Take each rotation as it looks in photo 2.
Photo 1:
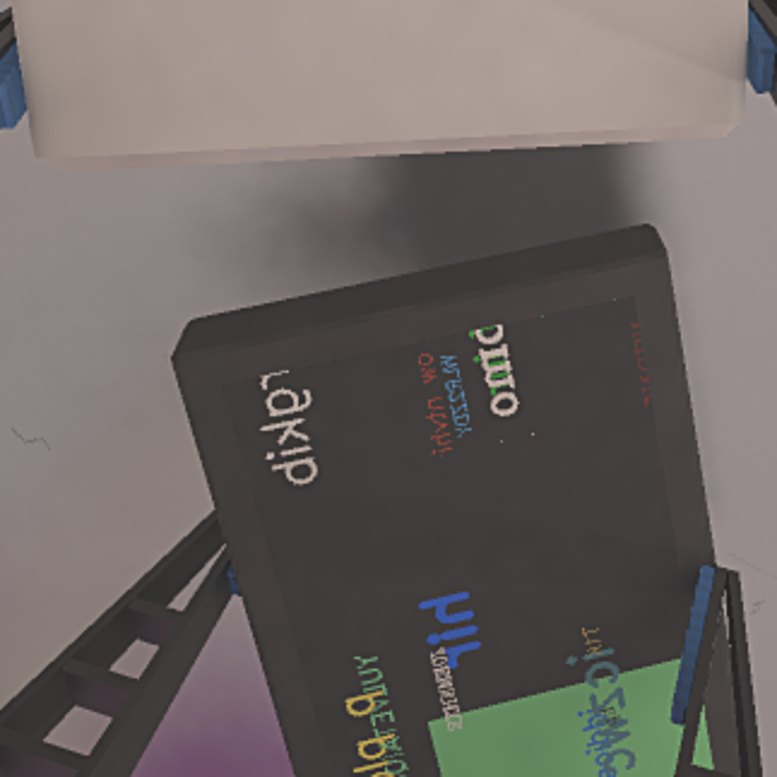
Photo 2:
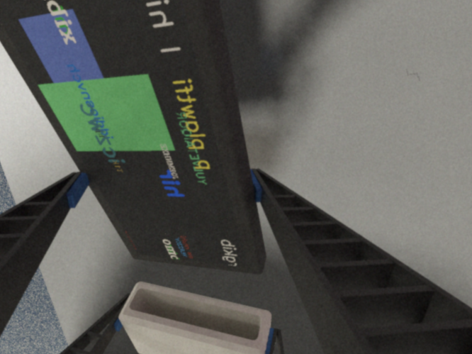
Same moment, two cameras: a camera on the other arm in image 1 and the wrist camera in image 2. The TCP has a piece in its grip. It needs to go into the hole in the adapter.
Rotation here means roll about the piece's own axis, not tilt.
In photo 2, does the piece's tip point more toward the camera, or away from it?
away

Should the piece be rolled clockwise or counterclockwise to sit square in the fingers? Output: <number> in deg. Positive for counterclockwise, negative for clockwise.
22.9

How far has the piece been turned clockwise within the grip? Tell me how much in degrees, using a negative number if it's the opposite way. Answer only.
22.9
